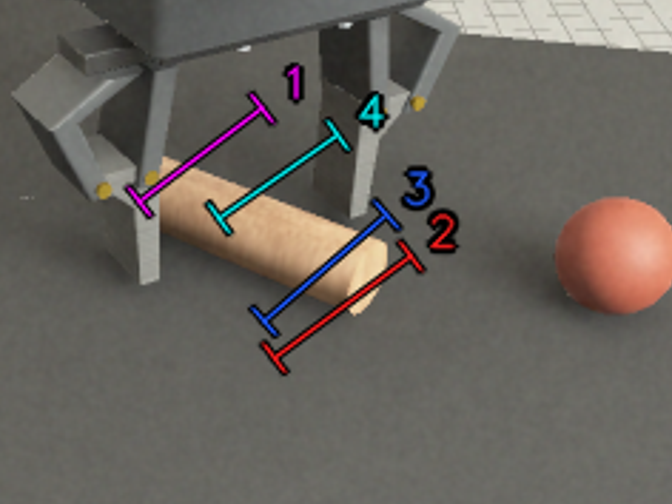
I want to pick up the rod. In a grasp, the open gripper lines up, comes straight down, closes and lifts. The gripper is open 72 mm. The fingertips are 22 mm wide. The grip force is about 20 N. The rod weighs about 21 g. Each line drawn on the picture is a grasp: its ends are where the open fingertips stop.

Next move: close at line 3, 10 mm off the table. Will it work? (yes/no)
yes
